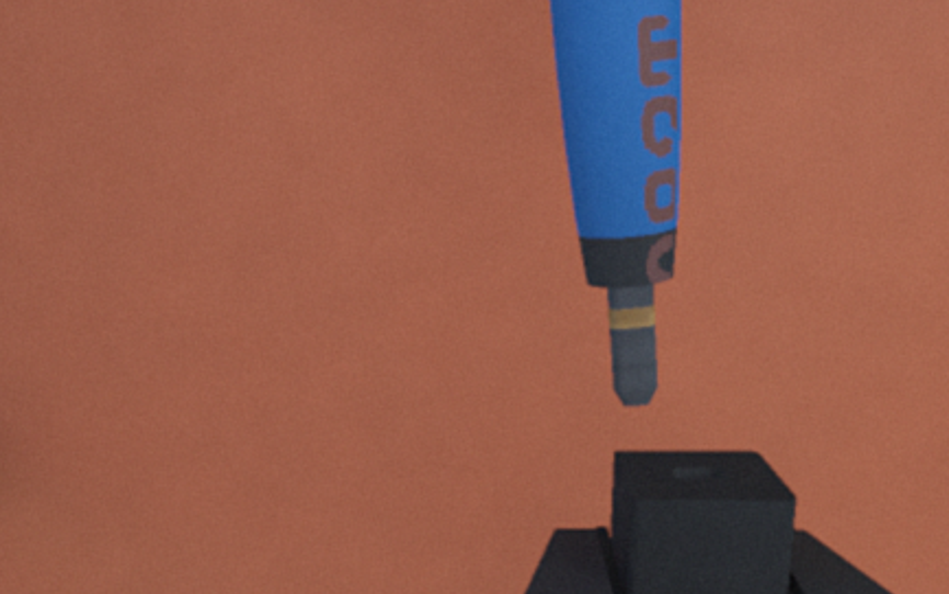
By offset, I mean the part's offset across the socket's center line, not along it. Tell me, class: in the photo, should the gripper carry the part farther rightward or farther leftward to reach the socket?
It should carry it farther rightward.
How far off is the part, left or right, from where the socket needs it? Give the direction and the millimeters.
7.9 mm left
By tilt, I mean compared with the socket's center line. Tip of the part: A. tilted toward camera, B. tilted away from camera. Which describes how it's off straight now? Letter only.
B
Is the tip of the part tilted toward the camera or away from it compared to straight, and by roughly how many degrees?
Away from the camera, 6°
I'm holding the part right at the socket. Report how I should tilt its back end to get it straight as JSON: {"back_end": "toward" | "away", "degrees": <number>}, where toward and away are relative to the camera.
{"back_end": "away", "degrees": 6}
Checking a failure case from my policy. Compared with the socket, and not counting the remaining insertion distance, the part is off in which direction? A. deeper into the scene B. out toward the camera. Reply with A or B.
A
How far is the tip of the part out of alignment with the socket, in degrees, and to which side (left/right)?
5 degrees, right
